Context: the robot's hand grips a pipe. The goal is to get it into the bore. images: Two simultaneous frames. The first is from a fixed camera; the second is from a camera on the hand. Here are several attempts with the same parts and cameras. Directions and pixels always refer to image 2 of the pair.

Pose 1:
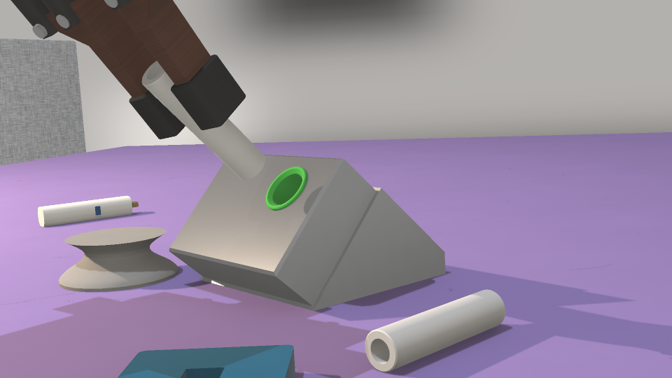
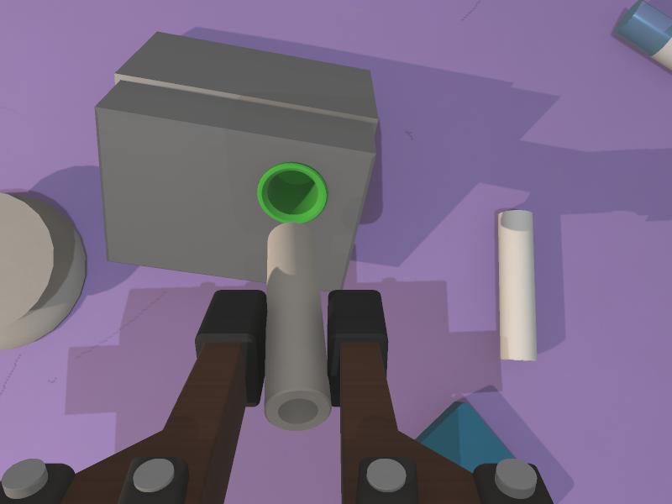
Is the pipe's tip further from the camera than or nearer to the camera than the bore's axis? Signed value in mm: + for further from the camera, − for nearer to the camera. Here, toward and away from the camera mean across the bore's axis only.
3

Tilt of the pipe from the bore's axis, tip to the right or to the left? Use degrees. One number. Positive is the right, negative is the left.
-5

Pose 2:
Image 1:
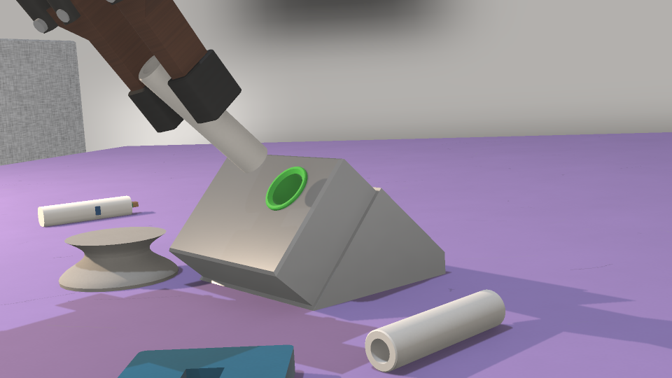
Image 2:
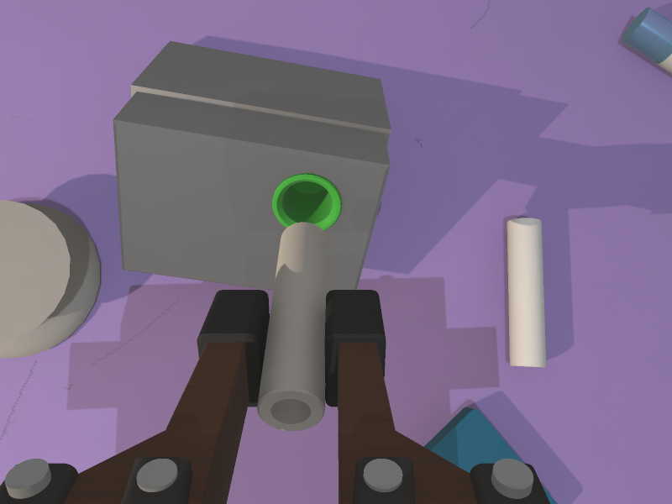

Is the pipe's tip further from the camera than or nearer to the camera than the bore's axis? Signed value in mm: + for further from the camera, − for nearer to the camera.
0

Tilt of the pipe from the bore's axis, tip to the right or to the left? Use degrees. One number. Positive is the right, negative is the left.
0
